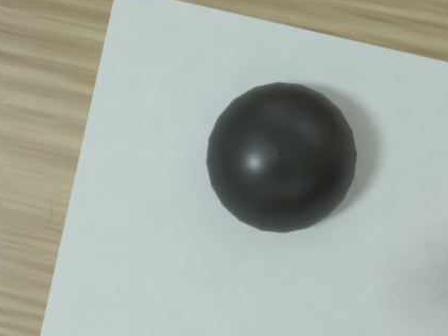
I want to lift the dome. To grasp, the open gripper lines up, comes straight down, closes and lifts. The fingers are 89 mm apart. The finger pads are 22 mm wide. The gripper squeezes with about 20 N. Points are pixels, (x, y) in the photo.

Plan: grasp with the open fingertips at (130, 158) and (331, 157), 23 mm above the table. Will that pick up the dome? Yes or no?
No
